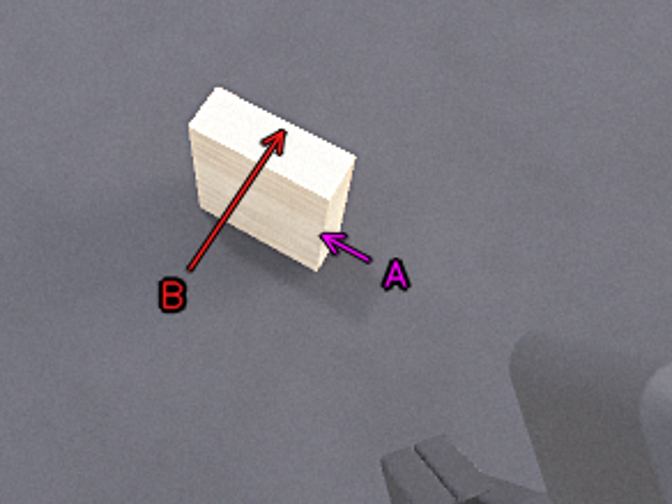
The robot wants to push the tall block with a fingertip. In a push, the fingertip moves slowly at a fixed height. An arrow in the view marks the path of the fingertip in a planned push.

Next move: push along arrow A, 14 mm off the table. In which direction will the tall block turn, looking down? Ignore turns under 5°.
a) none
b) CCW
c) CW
a
